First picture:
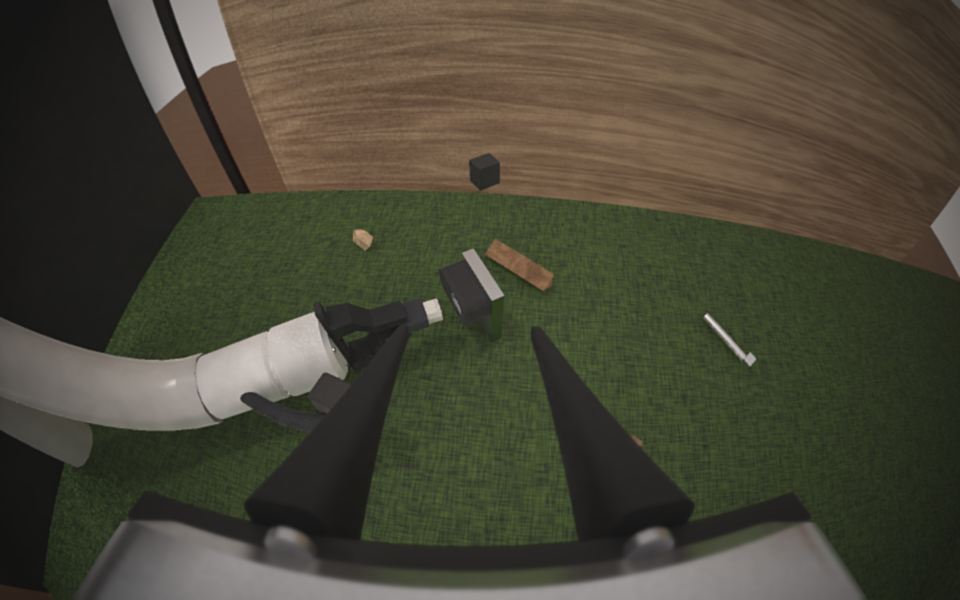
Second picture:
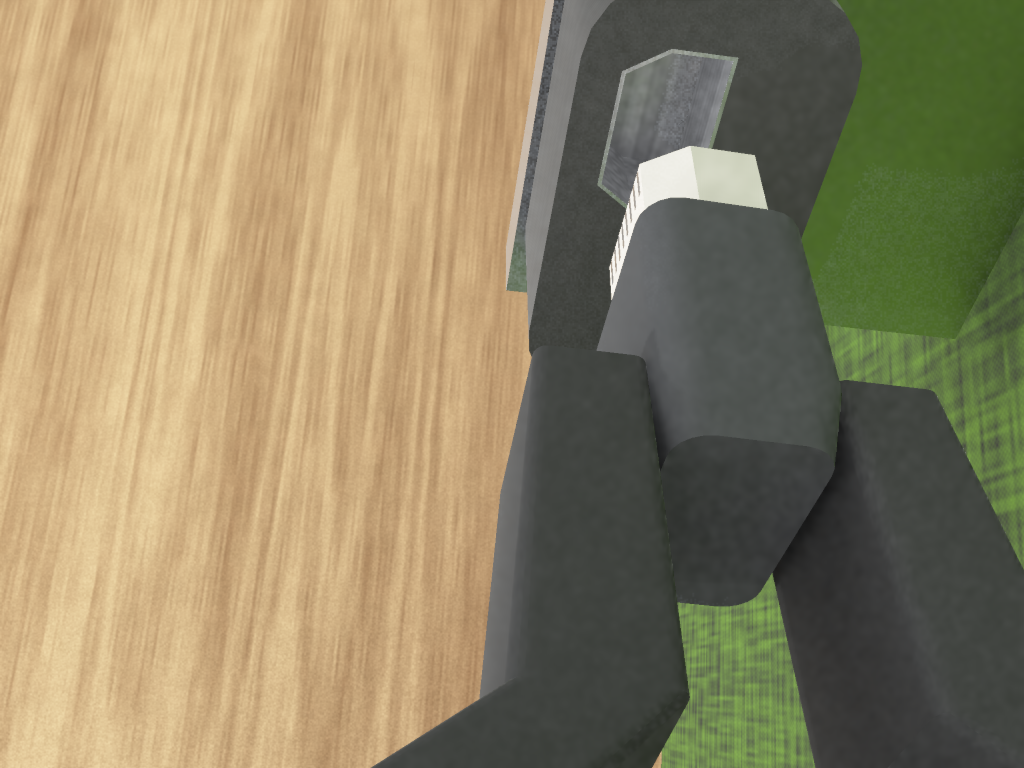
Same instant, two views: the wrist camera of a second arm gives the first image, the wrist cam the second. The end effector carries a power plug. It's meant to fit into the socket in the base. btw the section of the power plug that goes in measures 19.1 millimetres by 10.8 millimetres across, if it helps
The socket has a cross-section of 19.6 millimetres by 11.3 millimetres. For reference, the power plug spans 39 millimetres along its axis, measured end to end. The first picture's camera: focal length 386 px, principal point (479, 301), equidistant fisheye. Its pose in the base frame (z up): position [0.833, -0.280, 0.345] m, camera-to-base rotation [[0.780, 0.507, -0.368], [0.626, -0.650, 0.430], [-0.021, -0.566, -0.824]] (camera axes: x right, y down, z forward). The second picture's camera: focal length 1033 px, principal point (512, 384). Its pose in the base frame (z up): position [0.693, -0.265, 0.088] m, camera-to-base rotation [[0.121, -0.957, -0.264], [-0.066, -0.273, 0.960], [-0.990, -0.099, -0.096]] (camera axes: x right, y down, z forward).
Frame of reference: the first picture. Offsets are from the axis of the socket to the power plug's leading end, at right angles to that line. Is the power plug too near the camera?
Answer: No

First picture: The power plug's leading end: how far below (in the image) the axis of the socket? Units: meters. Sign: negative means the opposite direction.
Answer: -0.002

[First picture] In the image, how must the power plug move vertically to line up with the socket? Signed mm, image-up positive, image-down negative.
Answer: -2 mm

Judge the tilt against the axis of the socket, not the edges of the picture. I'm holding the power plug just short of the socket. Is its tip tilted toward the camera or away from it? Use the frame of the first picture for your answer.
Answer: Toward the camera.

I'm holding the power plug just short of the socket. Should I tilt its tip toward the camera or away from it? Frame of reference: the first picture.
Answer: Away from the camera.

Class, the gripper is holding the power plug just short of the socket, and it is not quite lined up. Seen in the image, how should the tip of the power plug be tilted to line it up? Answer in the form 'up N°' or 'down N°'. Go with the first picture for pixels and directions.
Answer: up 6°
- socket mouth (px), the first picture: (456, 302)
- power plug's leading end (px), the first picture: (439, 307)
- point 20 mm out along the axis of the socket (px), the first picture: (435, 311)
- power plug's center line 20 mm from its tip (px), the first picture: (417, 314)
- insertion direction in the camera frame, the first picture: [0.90, -0.38, 0.23]
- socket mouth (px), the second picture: (661, 136)
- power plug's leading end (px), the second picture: (674, 223)
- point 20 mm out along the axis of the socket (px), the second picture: (685, 231)
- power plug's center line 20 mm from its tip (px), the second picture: (693, 360)
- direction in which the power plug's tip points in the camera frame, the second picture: [0.02, -0.73, 0.69]
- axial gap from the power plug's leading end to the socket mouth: 0.015 m
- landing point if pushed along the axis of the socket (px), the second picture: (657, 151)
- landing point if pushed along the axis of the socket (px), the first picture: (455, 301)

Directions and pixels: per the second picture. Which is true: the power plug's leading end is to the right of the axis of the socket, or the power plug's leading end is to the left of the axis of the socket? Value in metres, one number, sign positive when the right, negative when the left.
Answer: -0.001

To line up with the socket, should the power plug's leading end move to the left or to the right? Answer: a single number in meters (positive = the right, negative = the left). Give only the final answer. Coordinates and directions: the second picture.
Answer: 0.001

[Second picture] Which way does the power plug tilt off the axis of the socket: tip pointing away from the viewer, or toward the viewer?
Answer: toward

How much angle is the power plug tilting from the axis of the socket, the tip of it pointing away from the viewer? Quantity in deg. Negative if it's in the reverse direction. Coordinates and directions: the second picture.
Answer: -5
